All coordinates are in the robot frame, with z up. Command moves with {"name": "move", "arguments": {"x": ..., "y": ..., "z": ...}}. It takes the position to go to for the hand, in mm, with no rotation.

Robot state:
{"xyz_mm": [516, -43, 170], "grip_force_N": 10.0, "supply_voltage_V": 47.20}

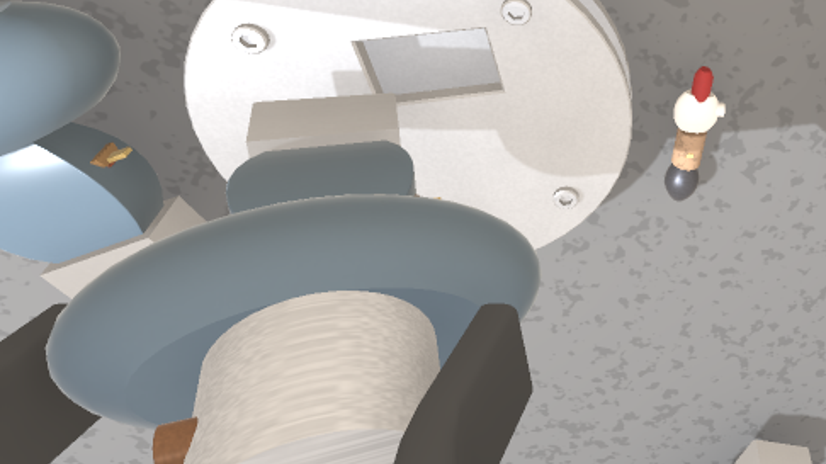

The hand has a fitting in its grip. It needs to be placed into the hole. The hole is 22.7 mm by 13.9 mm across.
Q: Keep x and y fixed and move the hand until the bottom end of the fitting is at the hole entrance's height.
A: {"name": "move", "arguments": {"x": 516, "y": -43, "z": 161}}
